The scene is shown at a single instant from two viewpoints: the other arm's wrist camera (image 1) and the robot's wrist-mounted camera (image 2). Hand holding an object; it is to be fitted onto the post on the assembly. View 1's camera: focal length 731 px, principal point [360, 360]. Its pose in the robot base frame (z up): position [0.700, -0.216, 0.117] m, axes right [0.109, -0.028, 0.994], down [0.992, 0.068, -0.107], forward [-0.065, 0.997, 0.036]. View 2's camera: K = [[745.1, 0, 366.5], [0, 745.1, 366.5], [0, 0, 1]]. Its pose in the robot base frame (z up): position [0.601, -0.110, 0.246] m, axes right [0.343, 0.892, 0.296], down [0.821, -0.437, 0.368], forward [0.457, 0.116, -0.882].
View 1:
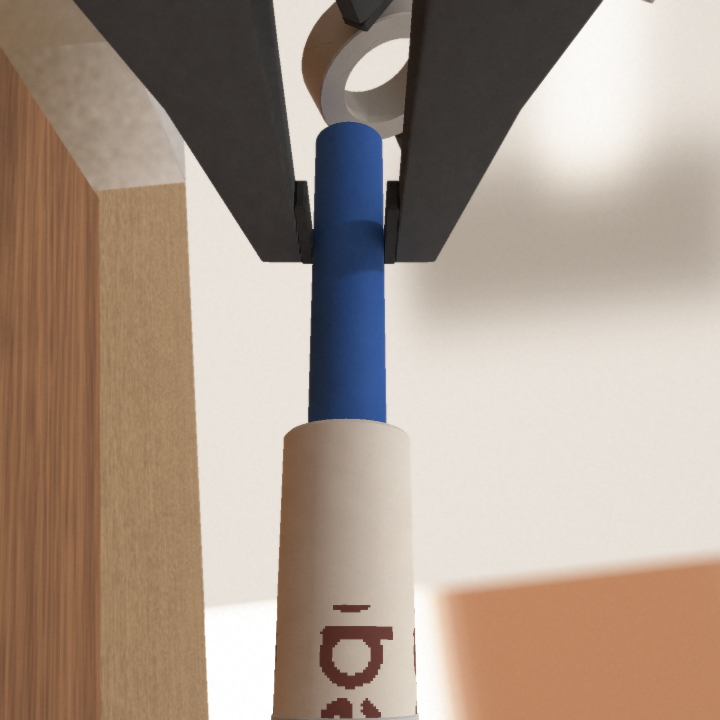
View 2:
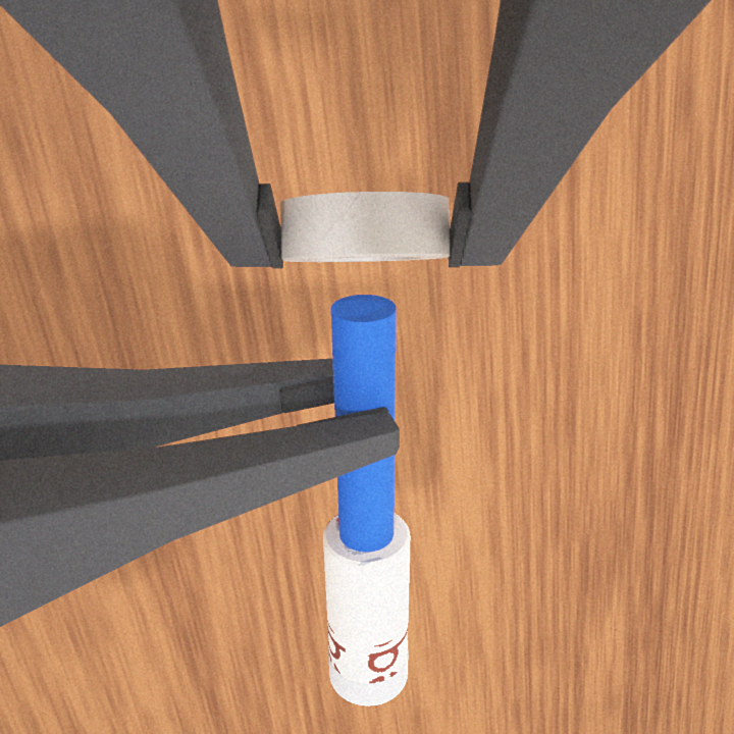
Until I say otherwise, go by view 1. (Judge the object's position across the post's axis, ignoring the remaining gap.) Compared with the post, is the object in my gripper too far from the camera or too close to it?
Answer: It's too close to the camera.
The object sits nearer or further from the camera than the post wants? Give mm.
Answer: Nearer, 1.6 mm.
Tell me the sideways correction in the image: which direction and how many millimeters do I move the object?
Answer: Left, 7.3 mm
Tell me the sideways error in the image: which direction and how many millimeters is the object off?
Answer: Right, 7.3 mm
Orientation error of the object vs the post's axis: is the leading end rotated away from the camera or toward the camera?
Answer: toward
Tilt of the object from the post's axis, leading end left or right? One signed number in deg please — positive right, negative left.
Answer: 22
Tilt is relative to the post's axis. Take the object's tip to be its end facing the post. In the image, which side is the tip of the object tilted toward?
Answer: Right
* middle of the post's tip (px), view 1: [349, 144]
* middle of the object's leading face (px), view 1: [390, 82]
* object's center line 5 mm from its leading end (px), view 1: [379, 65]
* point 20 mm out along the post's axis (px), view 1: [349, 56]
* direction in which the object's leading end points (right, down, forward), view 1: [0.38, 0.81, -0.45]
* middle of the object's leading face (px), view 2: [365, 259]
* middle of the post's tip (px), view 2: [363, 307]
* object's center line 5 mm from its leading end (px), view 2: [365, 228]
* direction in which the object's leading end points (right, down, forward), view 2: [0.02, 0.99, 0.11]
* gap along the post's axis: 12.2 mm
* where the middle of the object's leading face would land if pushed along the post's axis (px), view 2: [366, 326]
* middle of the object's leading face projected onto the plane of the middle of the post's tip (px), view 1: [391, 137]
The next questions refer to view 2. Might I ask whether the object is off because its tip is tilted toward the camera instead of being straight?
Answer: Yes
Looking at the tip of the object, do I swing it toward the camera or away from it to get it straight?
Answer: Away
